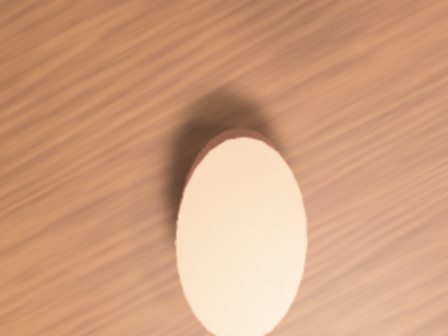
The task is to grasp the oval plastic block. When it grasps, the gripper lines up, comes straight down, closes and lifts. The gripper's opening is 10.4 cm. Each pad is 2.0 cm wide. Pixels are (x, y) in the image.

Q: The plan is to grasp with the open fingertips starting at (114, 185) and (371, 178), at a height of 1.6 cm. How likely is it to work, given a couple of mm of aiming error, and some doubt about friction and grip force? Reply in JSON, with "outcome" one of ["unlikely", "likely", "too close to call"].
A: {"outcome": "likely"}
